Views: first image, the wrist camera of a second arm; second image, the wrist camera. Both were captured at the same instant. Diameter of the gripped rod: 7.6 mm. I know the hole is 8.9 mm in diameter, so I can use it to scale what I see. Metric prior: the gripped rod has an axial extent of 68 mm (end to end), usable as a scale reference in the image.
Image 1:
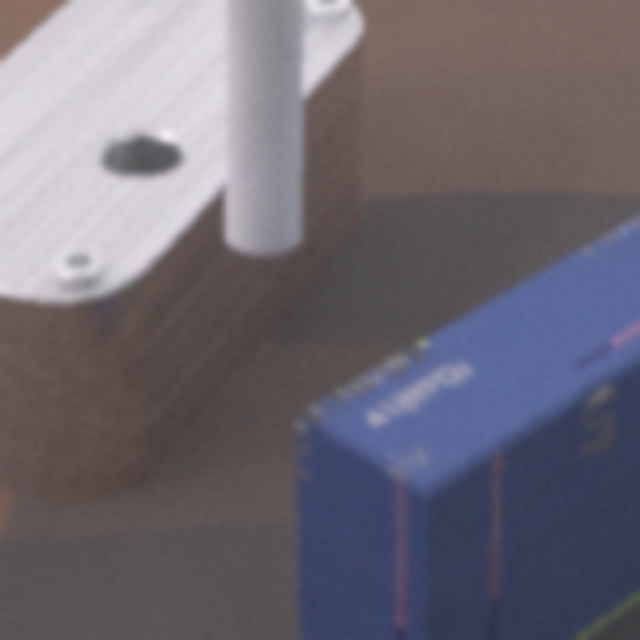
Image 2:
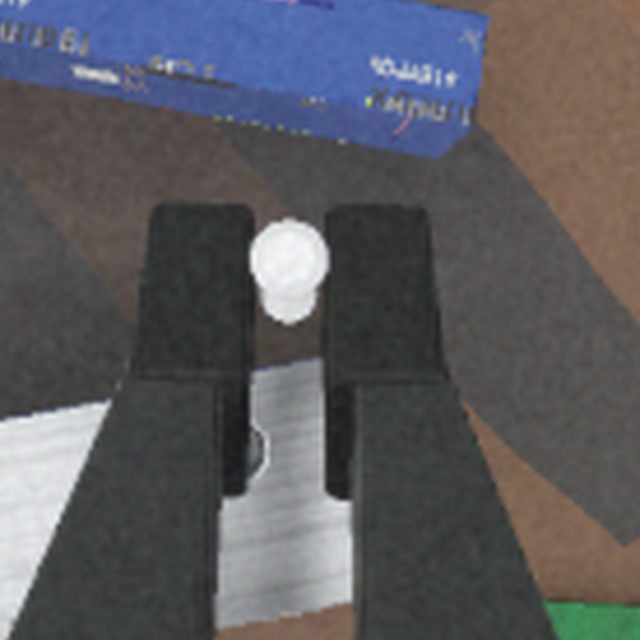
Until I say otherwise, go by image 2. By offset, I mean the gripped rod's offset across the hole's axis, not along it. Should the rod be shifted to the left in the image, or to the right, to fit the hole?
It should be shifted to the left.
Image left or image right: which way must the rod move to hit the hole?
Image left
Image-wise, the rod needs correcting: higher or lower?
Lower
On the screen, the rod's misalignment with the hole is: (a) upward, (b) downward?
(a) upward
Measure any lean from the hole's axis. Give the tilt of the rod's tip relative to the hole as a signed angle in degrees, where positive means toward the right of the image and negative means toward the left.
+4.0°
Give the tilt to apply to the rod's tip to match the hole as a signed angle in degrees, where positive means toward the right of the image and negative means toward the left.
-4.0°
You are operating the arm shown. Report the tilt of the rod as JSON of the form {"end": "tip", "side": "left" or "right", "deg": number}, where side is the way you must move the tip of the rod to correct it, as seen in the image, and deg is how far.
{"end": "tip", "side": "left", "deg": 4.0}
